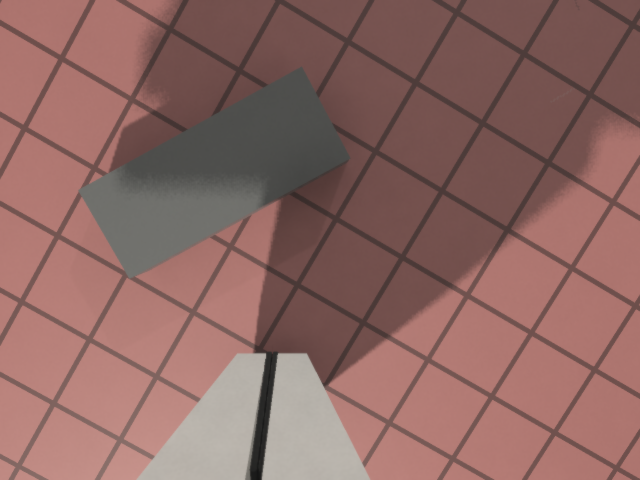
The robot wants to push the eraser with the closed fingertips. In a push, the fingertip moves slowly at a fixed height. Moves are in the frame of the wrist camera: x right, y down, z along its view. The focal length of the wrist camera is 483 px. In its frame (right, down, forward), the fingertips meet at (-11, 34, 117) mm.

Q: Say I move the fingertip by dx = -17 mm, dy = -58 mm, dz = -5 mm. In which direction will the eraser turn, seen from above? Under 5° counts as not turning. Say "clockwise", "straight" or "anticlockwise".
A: clockwise
